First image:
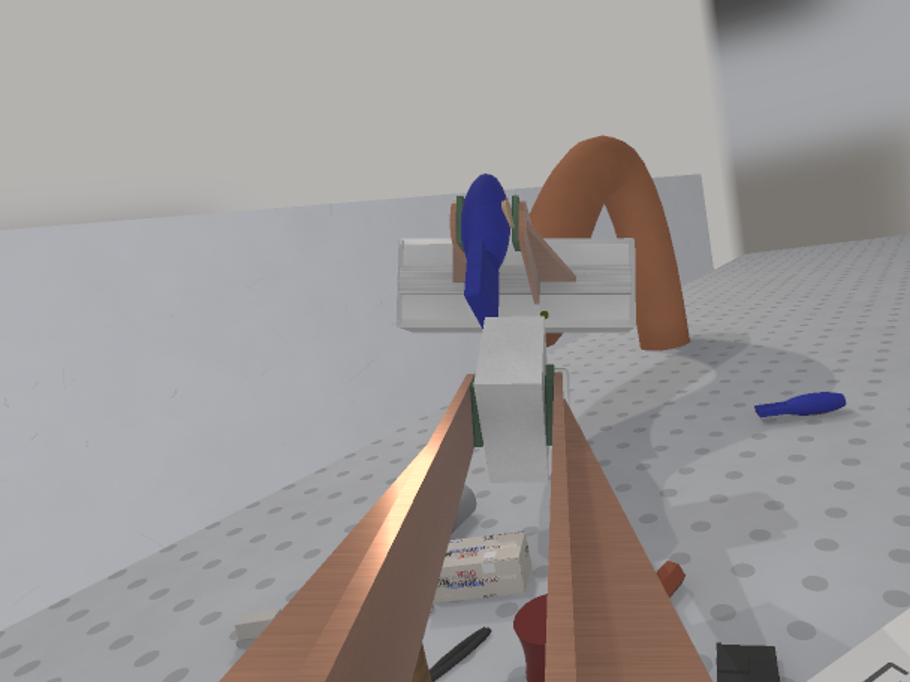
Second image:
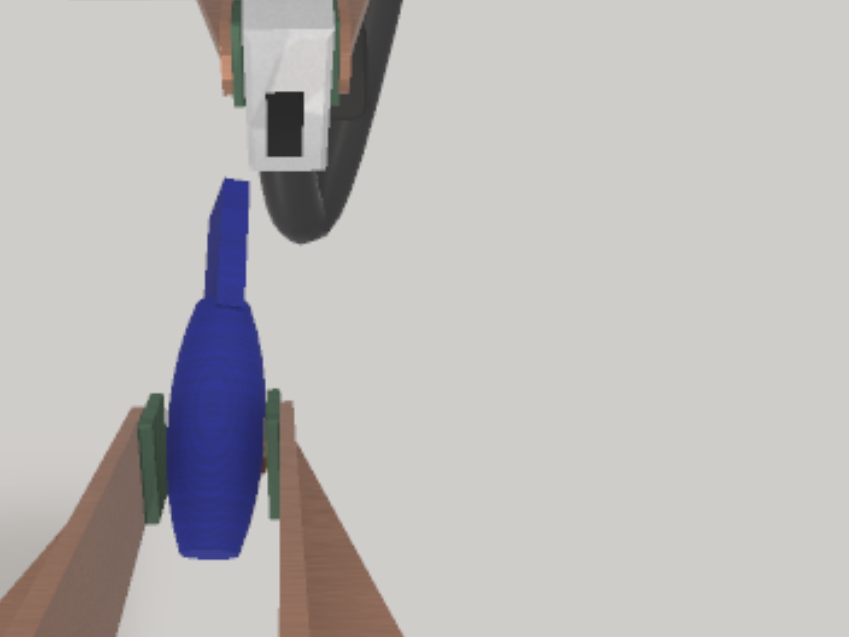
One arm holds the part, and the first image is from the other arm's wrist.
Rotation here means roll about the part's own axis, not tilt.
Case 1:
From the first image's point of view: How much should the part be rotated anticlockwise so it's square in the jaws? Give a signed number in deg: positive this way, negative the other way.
-15
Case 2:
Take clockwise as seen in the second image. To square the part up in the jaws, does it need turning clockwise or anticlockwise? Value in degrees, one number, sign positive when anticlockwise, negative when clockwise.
15
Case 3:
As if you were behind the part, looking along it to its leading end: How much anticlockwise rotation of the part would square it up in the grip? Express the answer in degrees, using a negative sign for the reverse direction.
15
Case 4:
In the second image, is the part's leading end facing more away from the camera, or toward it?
Away
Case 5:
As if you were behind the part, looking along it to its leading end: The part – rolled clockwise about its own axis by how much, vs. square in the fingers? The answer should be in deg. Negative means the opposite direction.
15
